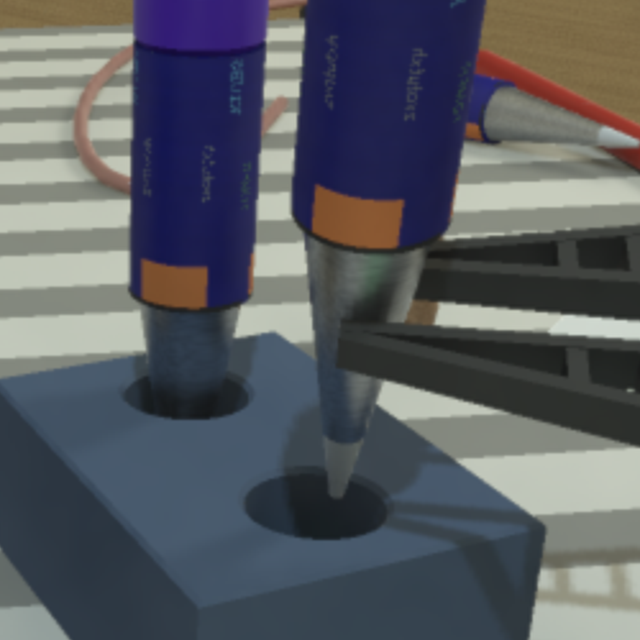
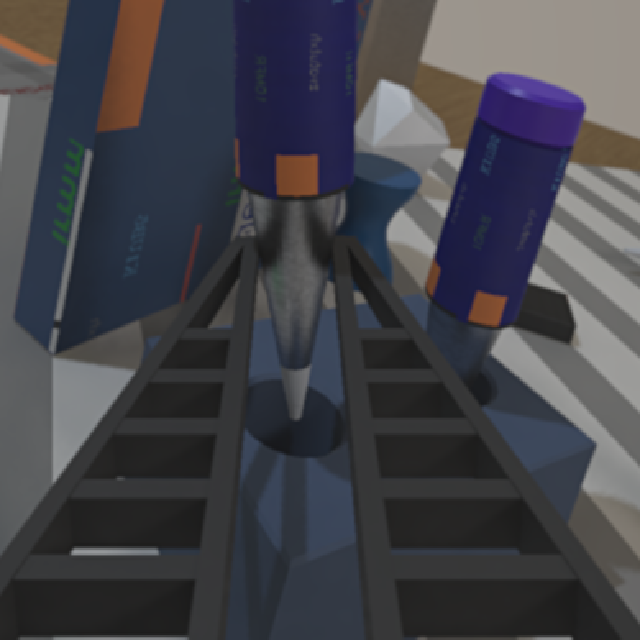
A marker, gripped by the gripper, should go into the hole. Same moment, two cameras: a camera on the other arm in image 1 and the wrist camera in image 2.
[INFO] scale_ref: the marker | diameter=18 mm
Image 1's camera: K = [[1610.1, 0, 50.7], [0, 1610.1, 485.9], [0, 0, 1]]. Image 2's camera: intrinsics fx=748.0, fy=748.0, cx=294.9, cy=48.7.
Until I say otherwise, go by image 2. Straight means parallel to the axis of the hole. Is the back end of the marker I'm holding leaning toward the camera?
Yes.
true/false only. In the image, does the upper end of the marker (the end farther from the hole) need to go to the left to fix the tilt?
false
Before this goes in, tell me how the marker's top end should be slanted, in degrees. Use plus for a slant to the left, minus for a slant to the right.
-12.9°
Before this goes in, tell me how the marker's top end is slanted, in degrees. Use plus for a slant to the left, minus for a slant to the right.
+12.9°
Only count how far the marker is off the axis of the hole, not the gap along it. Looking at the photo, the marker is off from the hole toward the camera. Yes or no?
Yes
